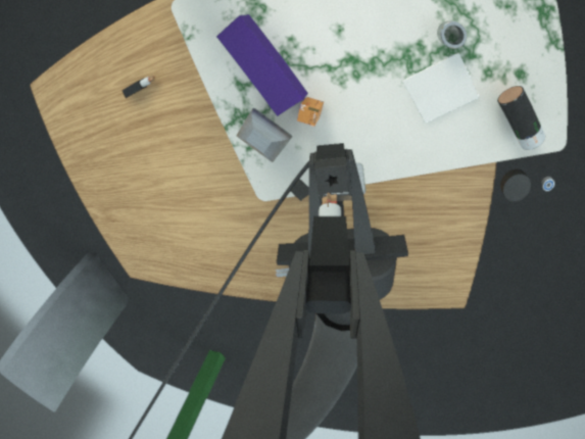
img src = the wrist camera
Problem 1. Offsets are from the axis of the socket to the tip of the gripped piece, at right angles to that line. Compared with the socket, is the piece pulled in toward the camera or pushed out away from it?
Pulled in
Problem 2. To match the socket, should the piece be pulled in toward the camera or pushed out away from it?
Pushed out
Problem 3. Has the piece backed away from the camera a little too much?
No
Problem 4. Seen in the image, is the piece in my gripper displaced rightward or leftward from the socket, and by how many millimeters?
Leftward, 1 mm
